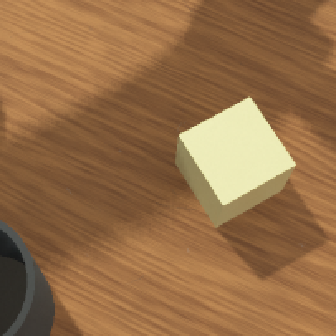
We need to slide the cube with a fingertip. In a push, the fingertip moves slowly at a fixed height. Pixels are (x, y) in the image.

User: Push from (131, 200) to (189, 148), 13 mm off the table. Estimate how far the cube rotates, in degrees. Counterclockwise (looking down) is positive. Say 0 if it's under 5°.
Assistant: -33
